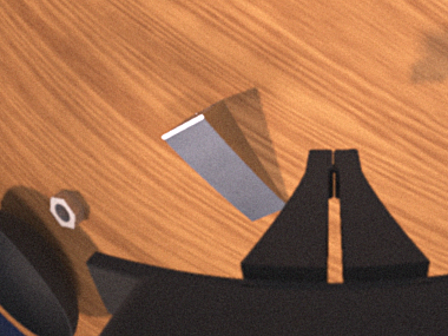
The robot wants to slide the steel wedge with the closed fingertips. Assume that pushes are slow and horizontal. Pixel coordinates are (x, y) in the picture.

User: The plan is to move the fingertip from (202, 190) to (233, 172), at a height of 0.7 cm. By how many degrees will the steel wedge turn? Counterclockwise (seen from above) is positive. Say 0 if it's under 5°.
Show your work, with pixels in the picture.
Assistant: In the picture, it goes mostly right.
The center of mass is at (222, 155). Projected to the push's height, it's at (225, 151).
The push's line passes below the center of mass.
Pushing right, below the center of mass, turns it counterclockwise.
Answer: 29
